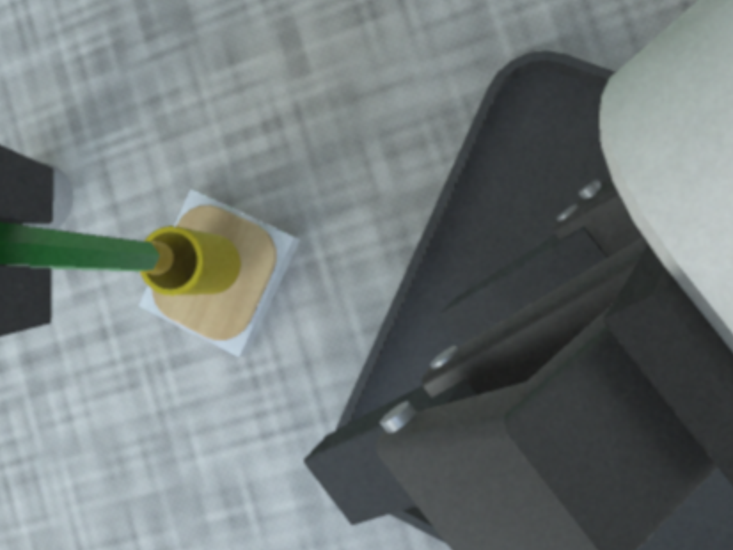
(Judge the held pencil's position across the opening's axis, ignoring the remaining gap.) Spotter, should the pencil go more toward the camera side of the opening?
No
